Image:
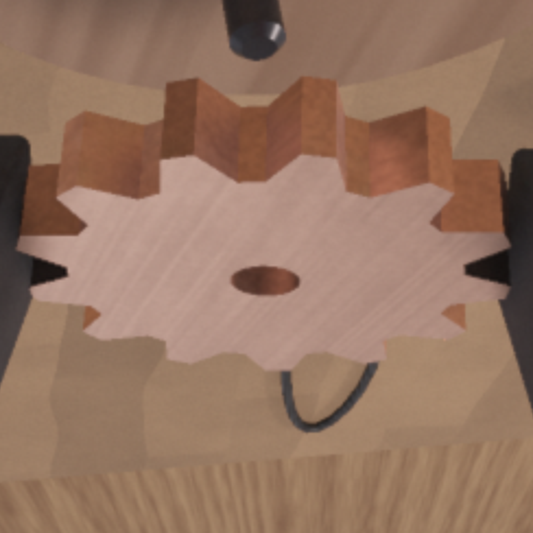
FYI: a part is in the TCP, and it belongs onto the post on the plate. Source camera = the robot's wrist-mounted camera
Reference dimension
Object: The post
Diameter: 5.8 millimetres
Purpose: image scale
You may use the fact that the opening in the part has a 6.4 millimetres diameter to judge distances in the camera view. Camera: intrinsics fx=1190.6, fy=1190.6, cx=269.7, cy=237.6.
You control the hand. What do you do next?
Tilt the part's rear end 10.2 deg right and 2.6 deg to the near side, pivoting on its leading end. Move the part 0.002 m right and 0.002 m to the near side. Then push it straight on.
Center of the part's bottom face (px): (267, 212)
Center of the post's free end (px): (259, 49)
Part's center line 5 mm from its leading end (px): (265, 260)
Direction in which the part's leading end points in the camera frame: [0.02, -0.89, 0.46]
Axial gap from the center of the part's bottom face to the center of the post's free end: 0.017 m
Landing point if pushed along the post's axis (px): (241, 68)
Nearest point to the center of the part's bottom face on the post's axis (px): (286, 195)
